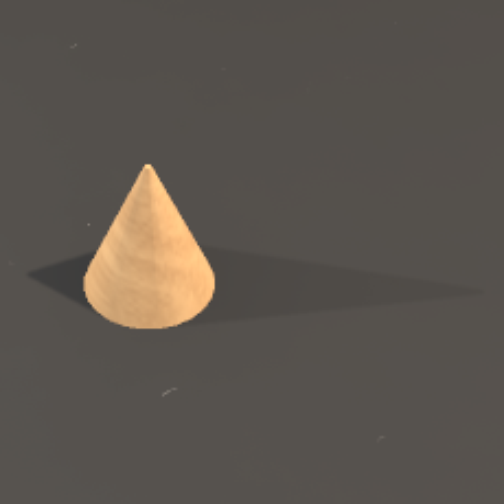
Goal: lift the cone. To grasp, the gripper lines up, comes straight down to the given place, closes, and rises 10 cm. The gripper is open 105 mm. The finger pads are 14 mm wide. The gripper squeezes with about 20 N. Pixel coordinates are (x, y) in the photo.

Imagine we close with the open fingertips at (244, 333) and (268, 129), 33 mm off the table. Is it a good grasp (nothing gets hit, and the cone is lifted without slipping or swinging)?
No
